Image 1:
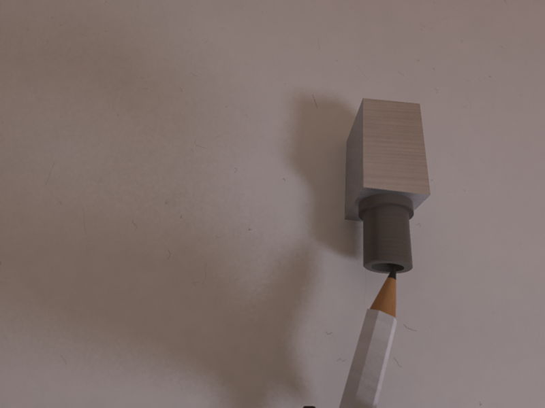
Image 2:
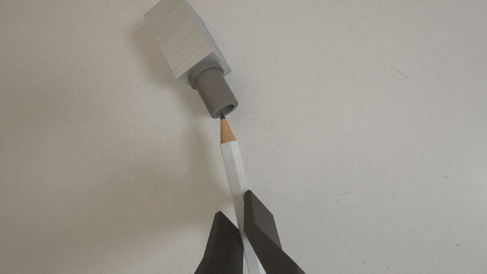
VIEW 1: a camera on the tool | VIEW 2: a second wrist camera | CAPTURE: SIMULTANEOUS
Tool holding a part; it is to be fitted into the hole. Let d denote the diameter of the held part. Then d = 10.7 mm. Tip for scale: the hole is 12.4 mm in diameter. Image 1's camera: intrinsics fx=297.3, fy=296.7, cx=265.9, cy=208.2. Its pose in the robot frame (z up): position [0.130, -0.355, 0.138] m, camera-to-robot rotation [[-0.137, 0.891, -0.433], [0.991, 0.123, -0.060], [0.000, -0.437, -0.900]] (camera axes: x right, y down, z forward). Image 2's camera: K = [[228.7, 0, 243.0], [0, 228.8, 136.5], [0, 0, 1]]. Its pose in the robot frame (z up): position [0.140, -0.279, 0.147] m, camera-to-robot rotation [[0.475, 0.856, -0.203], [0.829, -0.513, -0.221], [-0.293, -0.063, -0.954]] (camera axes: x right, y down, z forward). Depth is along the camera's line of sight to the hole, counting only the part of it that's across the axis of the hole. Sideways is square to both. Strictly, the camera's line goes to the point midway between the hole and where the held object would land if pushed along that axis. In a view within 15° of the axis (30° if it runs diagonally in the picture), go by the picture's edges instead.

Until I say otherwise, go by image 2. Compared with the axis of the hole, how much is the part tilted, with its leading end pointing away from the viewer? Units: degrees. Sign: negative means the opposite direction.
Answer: -5

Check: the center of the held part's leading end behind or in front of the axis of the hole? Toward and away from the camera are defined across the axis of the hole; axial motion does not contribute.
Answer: In front

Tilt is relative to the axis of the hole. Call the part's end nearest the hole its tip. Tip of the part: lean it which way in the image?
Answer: Left

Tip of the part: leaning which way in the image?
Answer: Right
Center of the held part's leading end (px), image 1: (394, 268)
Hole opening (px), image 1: (387, 267)
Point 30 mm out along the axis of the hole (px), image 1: (390, 348)
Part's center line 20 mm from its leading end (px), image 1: (380, 319)
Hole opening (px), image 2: (225, 110)
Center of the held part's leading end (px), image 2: (221, 111)
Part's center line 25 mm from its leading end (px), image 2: (231, 154)
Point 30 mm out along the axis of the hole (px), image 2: (248, 153)
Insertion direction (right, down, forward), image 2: [-0.48, -0.86, 0.20]
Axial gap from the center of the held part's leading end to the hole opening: 2 mm
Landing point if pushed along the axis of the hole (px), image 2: (219, 108)
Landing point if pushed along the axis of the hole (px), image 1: (394, 262)

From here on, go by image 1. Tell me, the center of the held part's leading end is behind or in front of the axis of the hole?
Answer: In front

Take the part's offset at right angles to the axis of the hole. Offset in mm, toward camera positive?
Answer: 8 mm
